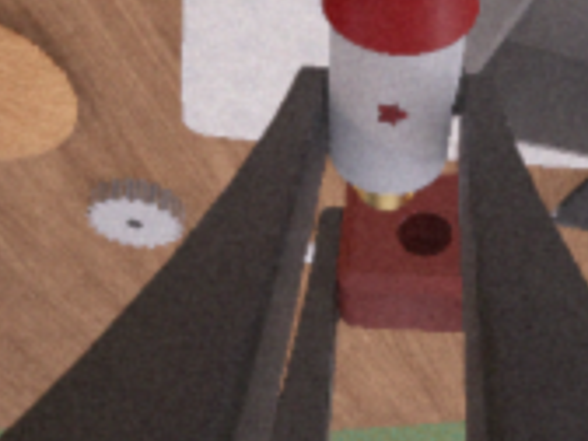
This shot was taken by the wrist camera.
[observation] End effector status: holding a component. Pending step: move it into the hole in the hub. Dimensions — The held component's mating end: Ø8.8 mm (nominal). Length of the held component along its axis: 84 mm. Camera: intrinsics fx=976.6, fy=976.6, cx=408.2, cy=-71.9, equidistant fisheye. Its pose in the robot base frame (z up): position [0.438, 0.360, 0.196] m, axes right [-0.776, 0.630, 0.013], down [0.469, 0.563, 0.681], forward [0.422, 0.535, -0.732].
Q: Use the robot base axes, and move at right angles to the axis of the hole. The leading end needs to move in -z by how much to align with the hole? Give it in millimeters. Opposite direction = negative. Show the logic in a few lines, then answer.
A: Move right ≈ 6.7 mm, along [-0.75, 0.66, 0.07]
Move away from the camera ≈ 7.2 mm, along [-0.01, 0.09, -1.00]
z: 6.7 × 0.07 + 7.2 × -1.0 = -6.7 mm
Answer: 6.7

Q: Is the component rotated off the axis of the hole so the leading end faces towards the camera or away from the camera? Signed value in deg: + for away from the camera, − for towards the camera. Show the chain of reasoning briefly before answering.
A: If it were straight, the component would be seen about 35° from end-on
It's seen about 36° from end-on
Its back end leans 36 - 35 = 1° away from the camera, so its leading end points towards the camera
Answer: -1

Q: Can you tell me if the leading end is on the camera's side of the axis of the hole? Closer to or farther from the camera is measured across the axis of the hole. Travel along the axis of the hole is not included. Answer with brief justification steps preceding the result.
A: Leading end at (384, 190), hole at (424, 233)
Gap along the axis ≈ 21.9 mm
Pushed straight in, it lands at (382, 266)
Its miss has a component of 35.8 px towards the camera
Scale that way ≈ 5.0 px/mm
Offset = 35.8 / 5.0 = 7.2 mm
Answer: Yes

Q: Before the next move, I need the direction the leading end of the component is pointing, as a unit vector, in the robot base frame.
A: [0.68, 0.73, 0.07]

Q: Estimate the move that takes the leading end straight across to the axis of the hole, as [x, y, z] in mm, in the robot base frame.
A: [-5.1, 5.1, -6.7]
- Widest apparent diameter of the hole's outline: 54 px
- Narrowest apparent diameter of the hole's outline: 45 px
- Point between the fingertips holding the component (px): (394, 110)
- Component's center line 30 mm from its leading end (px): (395, 49)
